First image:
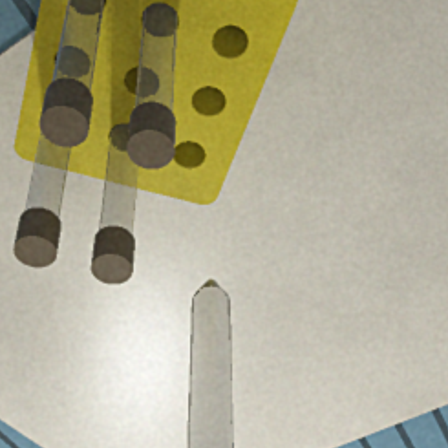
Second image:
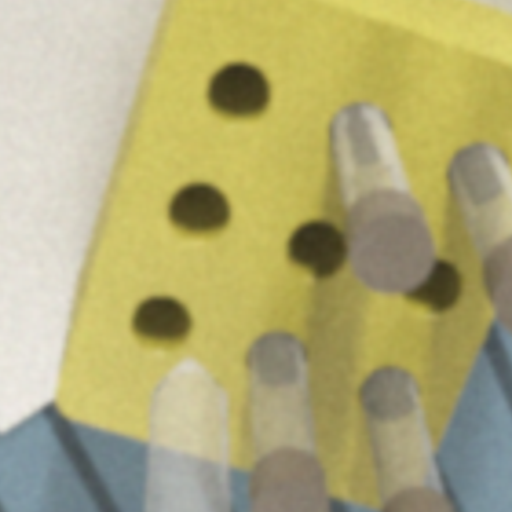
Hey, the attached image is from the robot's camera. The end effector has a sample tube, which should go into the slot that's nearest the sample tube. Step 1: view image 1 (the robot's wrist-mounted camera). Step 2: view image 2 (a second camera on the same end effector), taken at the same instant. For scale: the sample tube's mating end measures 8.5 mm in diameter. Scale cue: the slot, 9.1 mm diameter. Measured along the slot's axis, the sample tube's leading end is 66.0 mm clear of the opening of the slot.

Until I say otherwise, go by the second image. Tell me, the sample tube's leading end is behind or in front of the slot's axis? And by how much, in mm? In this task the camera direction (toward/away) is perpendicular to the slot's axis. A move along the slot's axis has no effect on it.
3 mm in front
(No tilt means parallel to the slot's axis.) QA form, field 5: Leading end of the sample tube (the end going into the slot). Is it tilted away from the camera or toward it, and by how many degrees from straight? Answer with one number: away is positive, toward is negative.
-10°
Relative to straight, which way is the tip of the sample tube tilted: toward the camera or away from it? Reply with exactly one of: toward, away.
toward
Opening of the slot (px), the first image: (208, 101)
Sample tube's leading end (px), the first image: (211, 282)
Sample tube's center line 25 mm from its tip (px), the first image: (210, 352)
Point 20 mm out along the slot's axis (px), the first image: (208, 147)
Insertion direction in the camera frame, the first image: [-0.02, -0.77, 0.64]
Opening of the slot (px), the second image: (199, 212)
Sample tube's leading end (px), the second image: (189, 366)
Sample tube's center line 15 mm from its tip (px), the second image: (188, 441)
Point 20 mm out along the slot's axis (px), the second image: (198, 257)
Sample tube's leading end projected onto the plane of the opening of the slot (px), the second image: (193, 193)
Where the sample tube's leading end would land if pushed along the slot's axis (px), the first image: (211, 110)
